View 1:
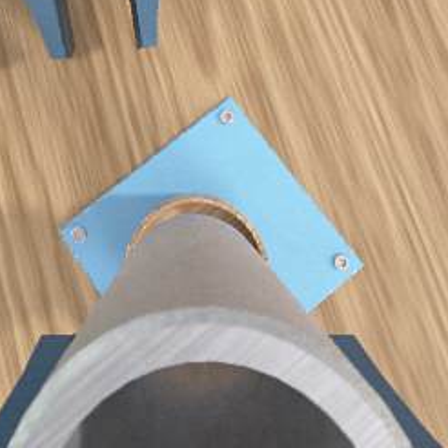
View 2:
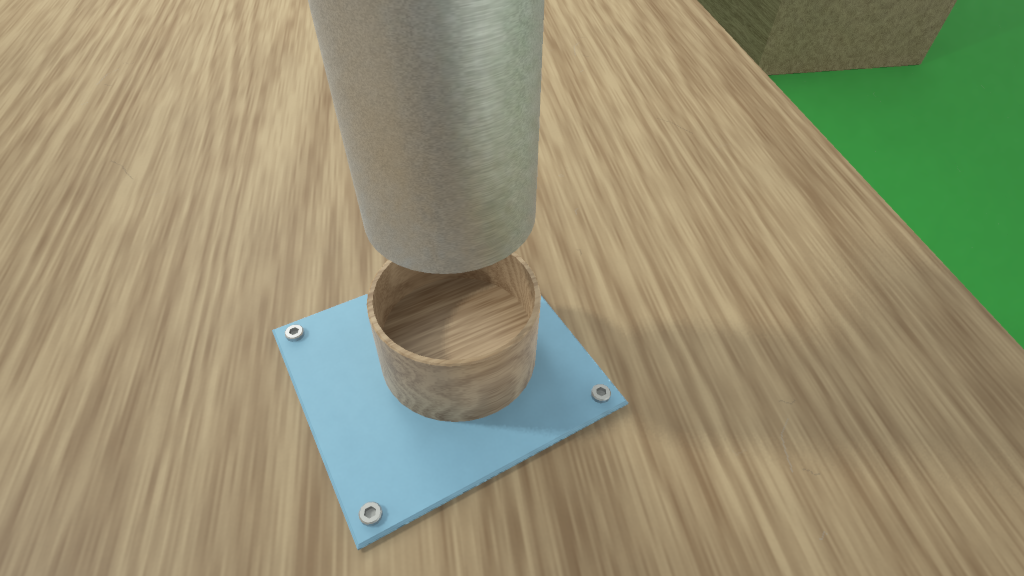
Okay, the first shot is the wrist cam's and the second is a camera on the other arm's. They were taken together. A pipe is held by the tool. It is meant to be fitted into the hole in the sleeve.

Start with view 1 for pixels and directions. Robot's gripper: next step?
It's lined up and straight, so slide it straight in.
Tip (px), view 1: (193, 290)
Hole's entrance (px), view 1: (196, 273)
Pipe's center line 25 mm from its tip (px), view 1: (195, 313)
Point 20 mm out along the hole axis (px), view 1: (195, 286)
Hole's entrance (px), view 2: (454, 293)
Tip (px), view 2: (450, 212)
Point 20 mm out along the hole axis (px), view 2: (450, 235)
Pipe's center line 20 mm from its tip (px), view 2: (442, 132)
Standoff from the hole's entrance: 27.1 mm
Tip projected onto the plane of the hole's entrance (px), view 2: (456, 294)
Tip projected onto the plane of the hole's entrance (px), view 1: (194, 272)
